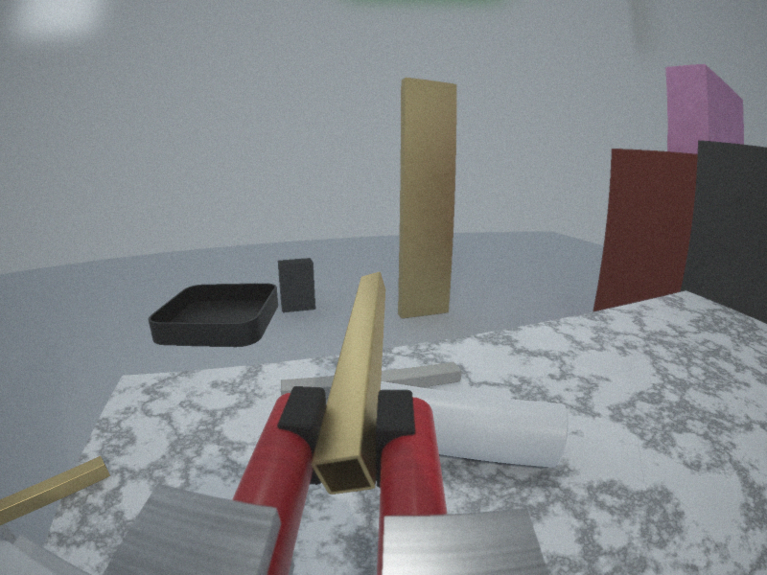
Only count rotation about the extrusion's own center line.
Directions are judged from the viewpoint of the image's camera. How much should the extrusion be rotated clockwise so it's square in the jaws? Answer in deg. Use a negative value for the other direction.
+17

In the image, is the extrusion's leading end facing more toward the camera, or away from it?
Away
